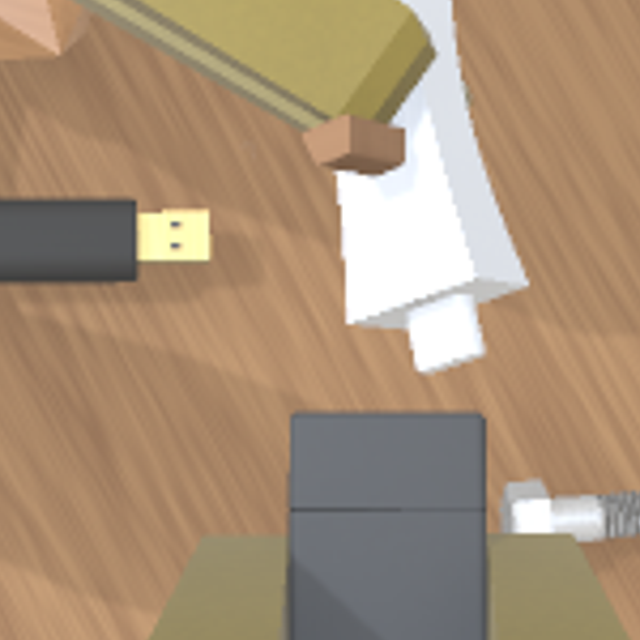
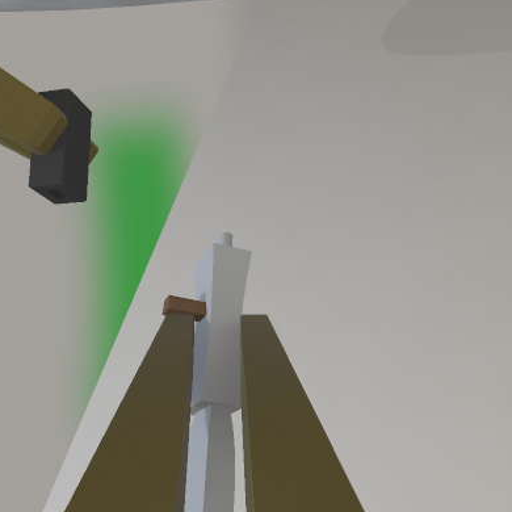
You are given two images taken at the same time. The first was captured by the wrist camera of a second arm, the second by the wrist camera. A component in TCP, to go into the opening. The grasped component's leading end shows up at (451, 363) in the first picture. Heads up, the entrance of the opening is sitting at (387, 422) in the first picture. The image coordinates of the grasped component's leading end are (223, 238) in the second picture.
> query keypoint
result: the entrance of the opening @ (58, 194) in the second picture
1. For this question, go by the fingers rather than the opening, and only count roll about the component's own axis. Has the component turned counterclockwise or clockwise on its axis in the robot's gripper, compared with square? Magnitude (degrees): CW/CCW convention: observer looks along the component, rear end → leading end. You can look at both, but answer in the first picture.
Clockwise, 20°

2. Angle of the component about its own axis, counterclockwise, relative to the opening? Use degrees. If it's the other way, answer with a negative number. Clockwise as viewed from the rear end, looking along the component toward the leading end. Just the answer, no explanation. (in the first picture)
-35

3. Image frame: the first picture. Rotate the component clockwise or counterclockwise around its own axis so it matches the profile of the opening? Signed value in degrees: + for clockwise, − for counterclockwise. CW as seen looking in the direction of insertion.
-35

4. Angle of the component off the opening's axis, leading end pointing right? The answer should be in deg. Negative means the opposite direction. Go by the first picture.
12

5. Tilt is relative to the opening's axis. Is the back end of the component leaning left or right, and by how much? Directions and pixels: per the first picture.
Left, 12°

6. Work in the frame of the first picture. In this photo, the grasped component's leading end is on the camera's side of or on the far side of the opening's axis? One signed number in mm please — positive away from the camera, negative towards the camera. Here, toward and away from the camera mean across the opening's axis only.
39.2

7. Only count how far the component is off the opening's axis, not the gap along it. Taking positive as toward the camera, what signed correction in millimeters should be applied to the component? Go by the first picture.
+39.2 mm
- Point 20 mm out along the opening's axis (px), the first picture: (386, 131)
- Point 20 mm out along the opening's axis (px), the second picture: (52, 276)
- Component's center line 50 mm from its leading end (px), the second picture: (208, 465)
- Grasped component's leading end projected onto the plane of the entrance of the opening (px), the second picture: (223, 189)
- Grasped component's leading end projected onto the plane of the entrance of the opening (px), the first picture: (453, 501)

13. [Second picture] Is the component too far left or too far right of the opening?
right
